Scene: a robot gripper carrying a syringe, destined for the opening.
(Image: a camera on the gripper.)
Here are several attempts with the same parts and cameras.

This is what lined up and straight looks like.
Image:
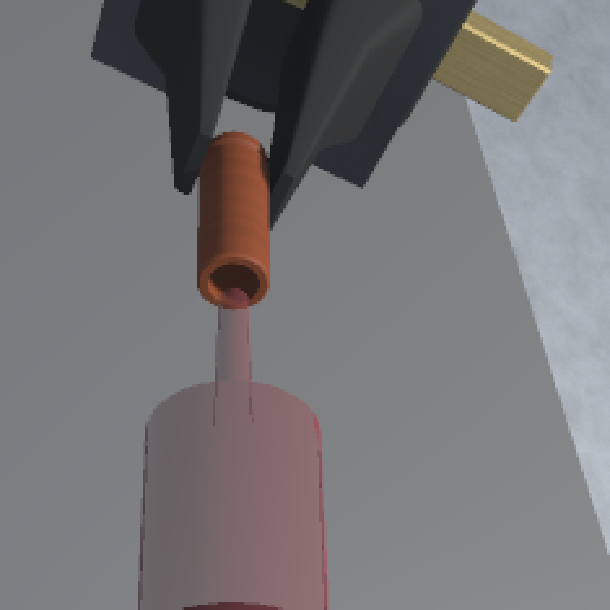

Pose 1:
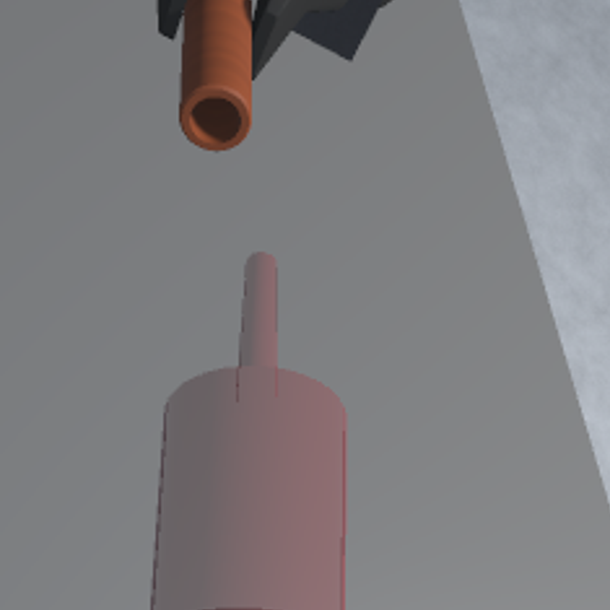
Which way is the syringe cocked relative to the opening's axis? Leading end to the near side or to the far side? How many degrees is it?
5° to the near side

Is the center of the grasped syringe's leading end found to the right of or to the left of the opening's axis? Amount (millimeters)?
6 mm right

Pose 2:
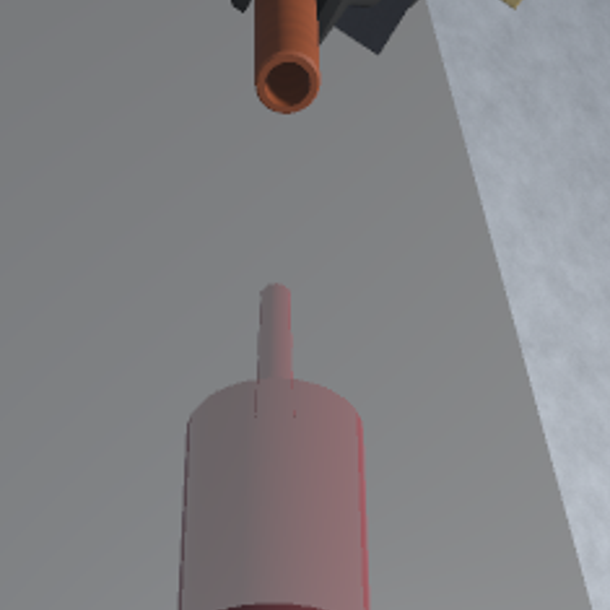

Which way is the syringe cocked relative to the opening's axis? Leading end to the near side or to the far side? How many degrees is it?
1° to the near side

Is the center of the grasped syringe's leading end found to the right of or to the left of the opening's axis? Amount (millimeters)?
3 mm left

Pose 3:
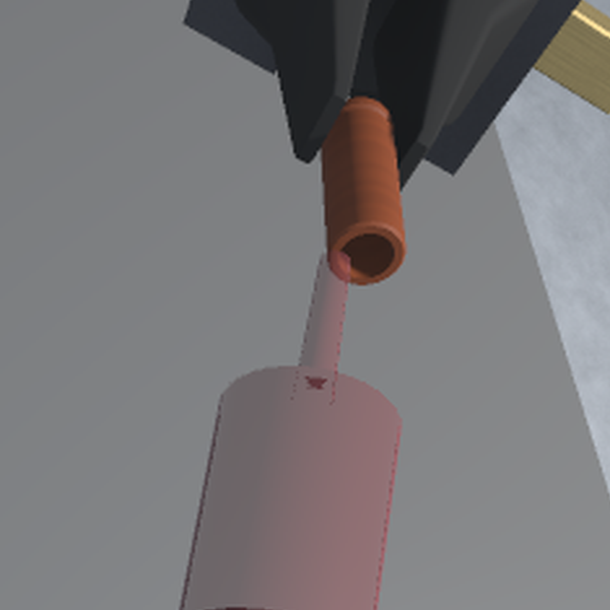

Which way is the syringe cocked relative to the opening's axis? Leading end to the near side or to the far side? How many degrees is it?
7° to the near side

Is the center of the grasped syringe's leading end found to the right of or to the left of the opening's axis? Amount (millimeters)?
4 mm left

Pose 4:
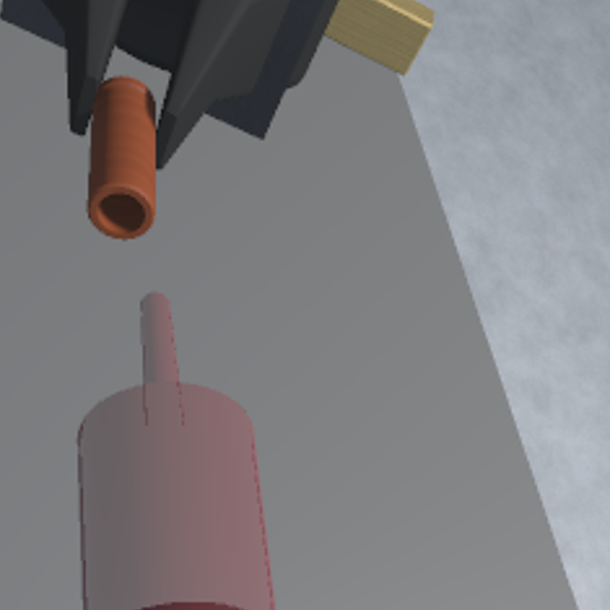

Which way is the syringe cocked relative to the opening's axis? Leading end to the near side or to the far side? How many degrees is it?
1° to the far side

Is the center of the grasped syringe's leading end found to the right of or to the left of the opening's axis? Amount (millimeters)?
5 mm right

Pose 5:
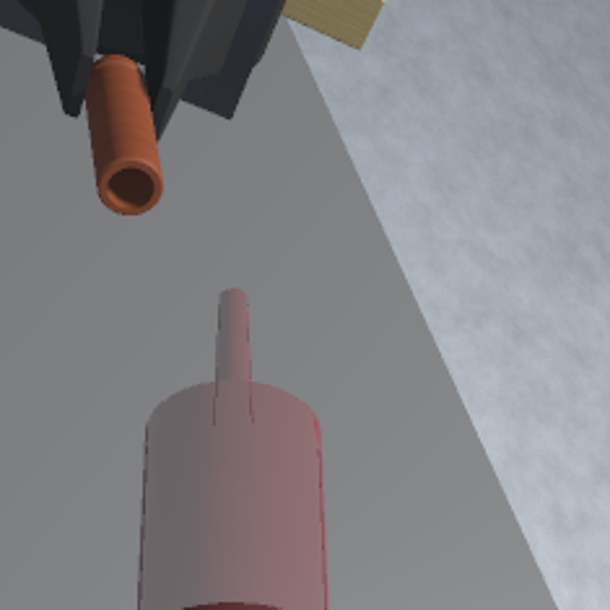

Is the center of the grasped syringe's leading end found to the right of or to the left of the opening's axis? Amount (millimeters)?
12 mm right

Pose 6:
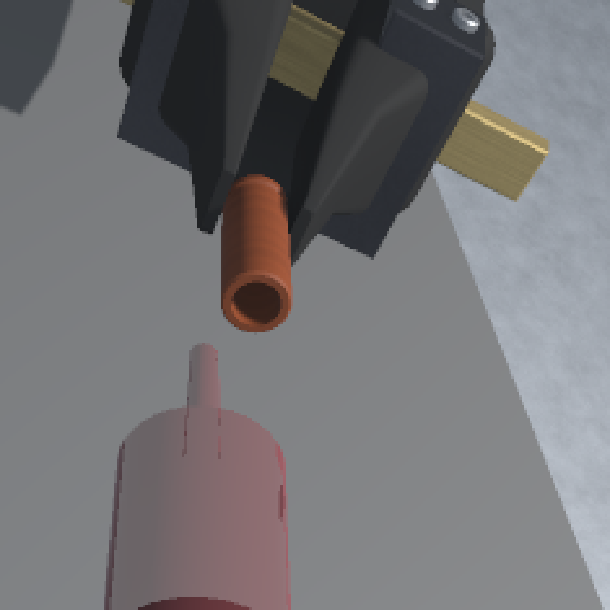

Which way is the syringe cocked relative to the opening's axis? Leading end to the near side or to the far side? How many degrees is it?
0°

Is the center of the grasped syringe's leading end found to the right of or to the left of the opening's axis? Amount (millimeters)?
8 mm left

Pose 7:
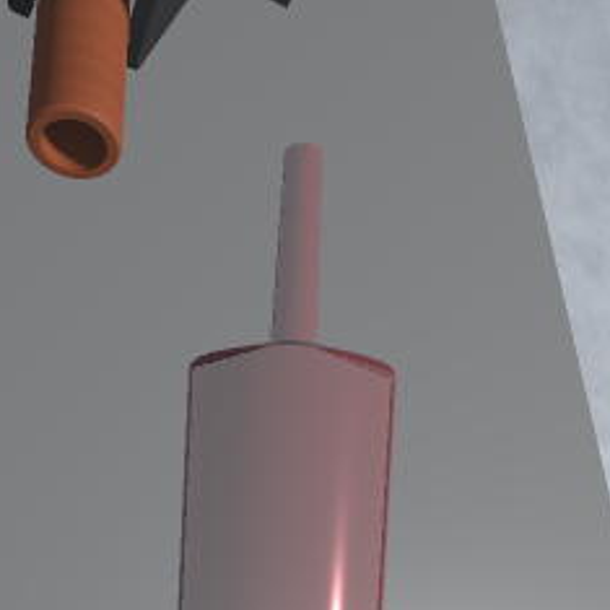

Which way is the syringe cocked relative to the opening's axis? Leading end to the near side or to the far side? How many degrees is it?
18° to the near side

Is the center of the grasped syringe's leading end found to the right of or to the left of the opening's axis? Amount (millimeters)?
25 mm right
